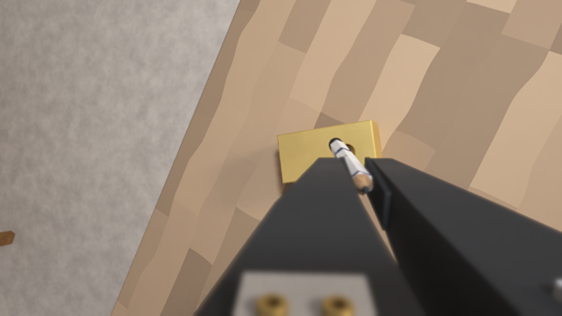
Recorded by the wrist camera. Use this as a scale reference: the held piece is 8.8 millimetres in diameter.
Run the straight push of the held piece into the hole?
Not yet. Tilt the held piece's rear end 17.8° left and 10.1° up in the image, pivoting on its leading end. Shift the held piece 6 mm left and 4 mm down in the image. Then guide it straight in.
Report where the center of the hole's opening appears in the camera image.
(346,152)
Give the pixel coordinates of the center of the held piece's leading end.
(335,144)
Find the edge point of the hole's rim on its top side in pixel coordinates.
(346,144)
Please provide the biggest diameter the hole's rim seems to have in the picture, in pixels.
17 px
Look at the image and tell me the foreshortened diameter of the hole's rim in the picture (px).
17 px
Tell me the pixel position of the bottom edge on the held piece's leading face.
(335,150)
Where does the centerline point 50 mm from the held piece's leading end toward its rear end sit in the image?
(344,158)
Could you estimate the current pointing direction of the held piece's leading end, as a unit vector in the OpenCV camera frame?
[0.05, -0.17, 0.98]
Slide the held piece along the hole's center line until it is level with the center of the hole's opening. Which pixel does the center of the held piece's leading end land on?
(353,147)
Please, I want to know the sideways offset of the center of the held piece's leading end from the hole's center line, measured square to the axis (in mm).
7 mm
